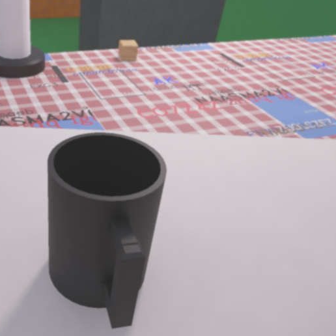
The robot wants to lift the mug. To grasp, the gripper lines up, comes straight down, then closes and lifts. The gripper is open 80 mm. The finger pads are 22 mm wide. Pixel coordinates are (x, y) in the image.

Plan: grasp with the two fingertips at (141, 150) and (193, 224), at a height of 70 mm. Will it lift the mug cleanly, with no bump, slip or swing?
No.
